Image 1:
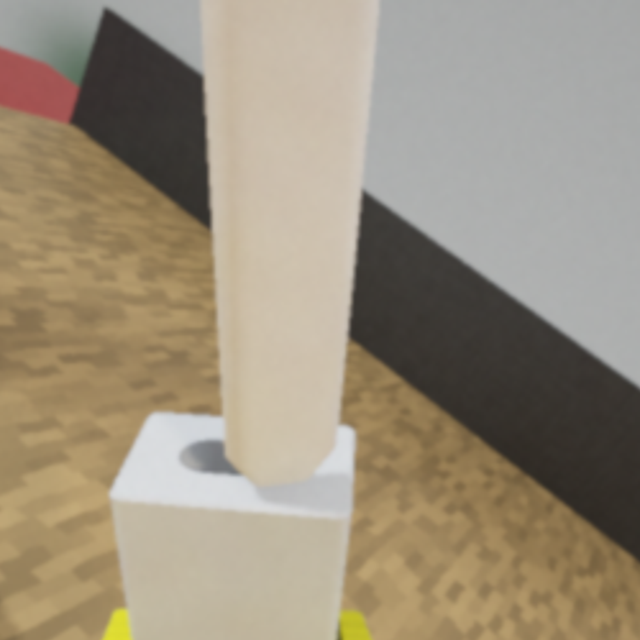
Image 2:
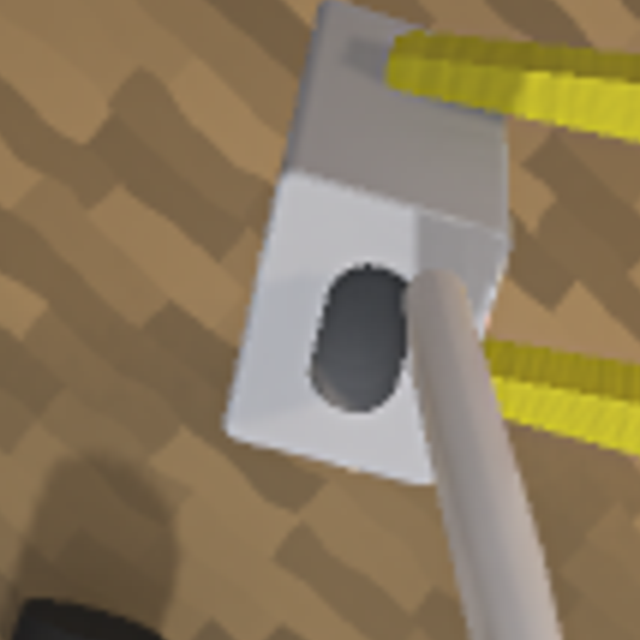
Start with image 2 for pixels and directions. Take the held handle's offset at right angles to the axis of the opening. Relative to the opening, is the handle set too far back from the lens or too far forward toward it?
Too far forward toward the lens, 4 mm.

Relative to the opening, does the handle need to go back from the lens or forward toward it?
Back from the lens, 4 mm.

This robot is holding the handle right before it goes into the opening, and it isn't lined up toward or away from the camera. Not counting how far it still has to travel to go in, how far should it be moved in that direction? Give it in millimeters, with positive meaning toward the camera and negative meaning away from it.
-4 mm

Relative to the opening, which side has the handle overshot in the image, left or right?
Right

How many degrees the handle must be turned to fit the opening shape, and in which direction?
18.6° clockwise

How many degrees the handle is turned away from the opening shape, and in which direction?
18.6° counterclockwise

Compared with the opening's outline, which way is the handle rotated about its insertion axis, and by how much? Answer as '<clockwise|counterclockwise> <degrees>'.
counterclockwise 18.6

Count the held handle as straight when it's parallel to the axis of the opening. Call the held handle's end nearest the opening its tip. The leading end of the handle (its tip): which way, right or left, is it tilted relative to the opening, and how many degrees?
Left, 8.5°

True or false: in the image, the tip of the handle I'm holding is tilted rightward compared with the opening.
False
